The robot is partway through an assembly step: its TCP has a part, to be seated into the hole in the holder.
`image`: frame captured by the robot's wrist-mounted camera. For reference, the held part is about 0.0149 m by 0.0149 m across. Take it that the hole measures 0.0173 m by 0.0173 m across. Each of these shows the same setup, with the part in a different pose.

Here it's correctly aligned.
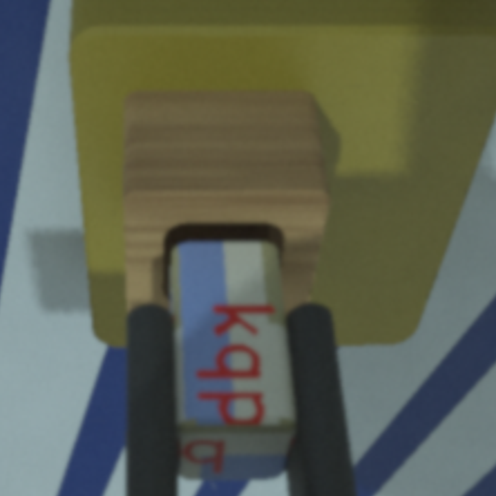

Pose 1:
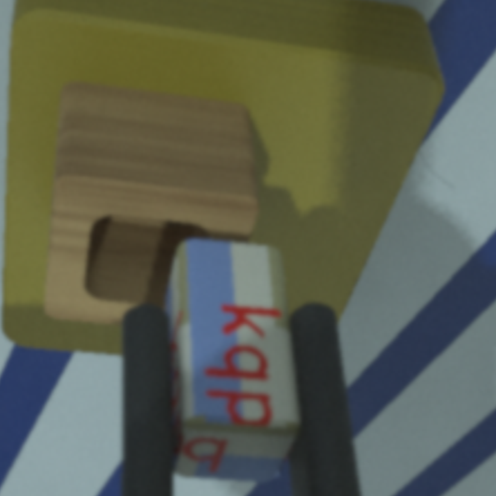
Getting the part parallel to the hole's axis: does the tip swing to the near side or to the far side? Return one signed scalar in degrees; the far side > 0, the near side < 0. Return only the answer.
3

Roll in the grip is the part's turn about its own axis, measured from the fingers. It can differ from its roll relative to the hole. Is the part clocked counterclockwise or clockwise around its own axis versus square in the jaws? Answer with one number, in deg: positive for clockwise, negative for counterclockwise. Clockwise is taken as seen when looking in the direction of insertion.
8

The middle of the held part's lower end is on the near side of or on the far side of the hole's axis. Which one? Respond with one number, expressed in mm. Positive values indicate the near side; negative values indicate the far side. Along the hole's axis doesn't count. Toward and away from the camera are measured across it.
-1

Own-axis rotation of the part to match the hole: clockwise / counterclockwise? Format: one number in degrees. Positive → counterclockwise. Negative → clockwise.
-1

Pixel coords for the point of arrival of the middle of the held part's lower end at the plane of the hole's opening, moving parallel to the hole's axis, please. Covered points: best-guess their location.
(221, 264)

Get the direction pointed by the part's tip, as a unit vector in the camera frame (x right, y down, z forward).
[-0.02, -0.86, 0.51]

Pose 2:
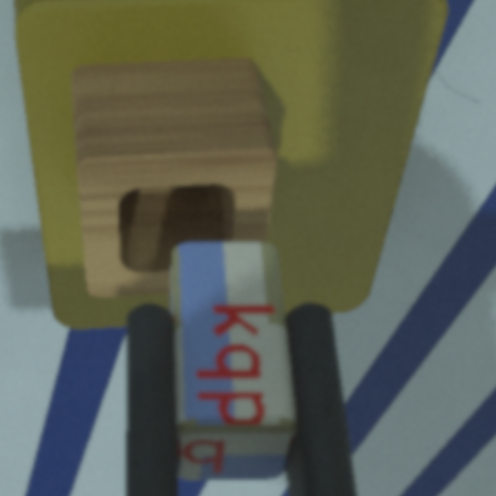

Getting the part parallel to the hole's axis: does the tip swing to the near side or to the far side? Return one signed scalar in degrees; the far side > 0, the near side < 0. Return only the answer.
1

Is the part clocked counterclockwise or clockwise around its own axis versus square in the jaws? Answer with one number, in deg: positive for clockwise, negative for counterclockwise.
0

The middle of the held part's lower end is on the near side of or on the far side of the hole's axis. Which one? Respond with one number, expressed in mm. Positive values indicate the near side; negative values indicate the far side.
-1

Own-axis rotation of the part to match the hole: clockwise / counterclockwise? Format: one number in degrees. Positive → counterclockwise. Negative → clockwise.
0

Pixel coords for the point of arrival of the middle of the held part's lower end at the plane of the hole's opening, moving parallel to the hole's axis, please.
(214, 228)

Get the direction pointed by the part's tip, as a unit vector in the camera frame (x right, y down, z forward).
[-0.02, -0.86, 0.51]

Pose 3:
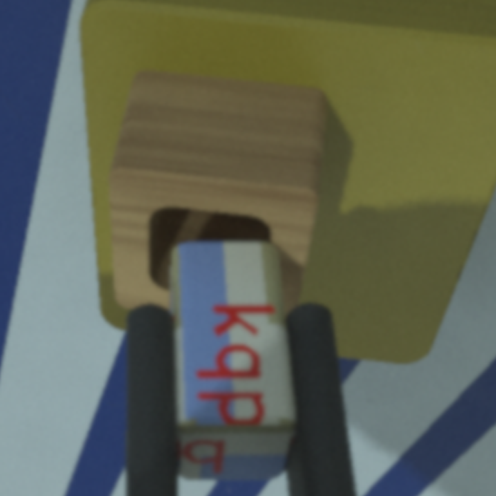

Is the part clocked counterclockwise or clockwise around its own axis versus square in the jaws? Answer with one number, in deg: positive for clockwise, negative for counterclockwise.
0

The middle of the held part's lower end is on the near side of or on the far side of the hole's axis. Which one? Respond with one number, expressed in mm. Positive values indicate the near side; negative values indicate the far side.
-2

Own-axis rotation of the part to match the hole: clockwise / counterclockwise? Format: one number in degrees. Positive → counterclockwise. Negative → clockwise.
0

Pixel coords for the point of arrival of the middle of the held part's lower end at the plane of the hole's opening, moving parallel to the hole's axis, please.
(223, 269)

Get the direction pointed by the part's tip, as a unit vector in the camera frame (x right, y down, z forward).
[-0.02, -0.86, 0.51]

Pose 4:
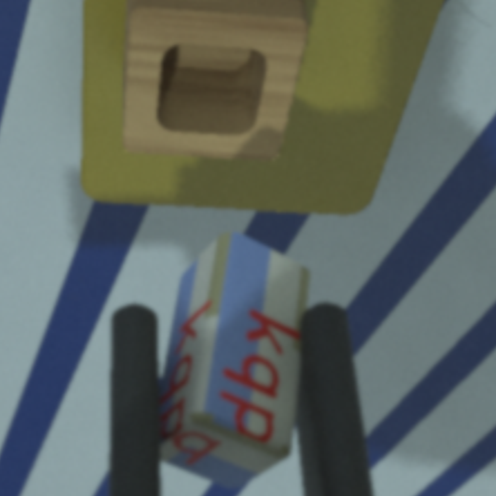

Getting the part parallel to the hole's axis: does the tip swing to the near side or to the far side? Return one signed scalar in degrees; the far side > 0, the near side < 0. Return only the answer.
2

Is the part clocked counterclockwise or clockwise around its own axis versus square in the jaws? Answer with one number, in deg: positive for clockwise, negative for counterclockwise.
28

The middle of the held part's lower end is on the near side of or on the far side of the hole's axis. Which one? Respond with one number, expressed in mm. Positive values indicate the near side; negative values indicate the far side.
0

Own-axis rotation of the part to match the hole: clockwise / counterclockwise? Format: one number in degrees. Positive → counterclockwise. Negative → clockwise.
24

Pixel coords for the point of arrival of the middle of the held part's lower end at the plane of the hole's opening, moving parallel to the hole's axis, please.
(229, 89)

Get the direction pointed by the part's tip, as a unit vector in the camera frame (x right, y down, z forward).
[0.15, -0.87, 0.47]
